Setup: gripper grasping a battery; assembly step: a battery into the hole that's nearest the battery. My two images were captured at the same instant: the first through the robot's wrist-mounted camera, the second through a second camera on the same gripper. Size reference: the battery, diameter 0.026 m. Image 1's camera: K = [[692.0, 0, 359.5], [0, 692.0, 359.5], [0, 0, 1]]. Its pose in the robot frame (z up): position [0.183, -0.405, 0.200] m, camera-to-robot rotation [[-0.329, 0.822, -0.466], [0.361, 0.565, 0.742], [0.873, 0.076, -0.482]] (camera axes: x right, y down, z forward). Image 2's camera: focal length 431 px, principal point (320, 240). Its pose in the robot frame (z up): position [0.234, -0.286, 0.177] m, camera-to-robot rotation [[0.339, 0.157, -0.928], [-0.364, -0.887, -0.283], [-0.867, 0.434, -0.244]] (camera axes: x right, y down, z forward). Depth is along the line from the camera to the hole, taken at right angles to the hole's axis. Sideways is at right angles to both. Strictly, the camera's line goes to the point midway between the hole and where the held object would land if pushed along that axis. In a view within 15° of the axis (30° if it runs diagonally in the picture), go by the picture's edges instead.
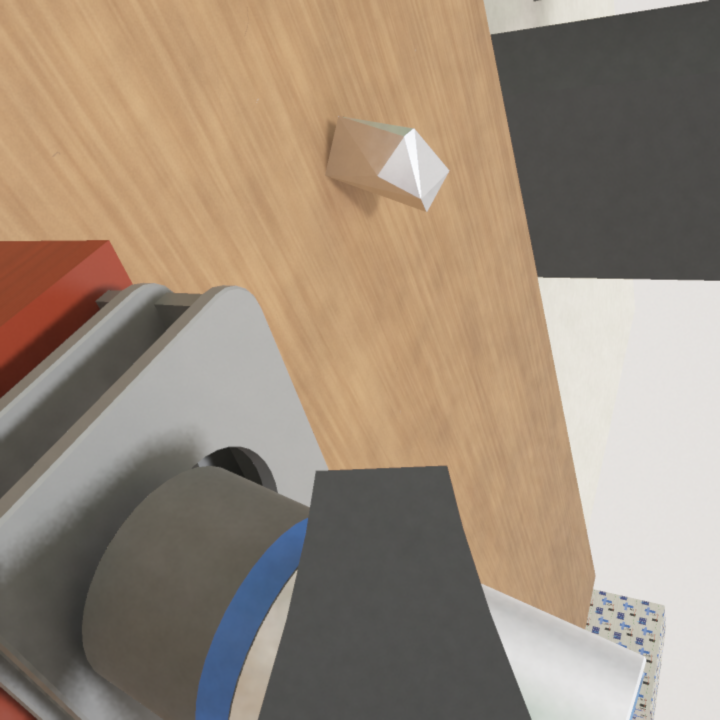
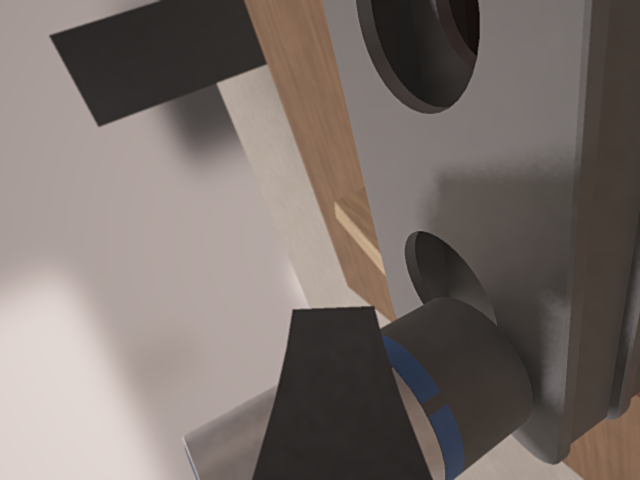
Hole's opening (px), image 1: (222, 543)
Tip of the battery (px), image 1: (173, 570)
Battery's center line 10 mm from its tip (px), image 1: (238, 606)
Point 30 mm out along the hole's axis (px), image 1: (424, 596)
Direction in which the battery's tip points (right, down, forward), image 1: [-0.85, -0.27, 0.45]
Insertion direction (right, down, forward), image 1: [-0.87, -0.08, 0.48]
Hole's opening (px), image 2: (445, 292)
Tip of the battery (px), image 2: (470, 360)
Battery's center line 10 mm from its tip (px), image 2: (430, 387)
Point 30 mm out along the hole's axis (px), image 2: (311, 370)
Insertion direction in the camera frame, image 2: [0.87, -0.43, 0.24]
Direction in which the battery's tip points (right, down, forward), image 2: [0.84, -0.34, 0.41]
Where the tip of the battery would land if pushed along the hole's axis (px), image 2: (484, 351)
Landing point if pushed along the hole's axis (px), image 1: (152, 563)
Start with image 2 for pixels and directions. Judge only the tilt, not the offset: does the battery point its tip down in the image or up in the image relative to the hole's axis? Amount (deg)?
0°
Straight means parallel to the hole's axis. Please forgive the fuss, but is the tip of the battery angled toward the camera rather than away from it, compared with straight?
No
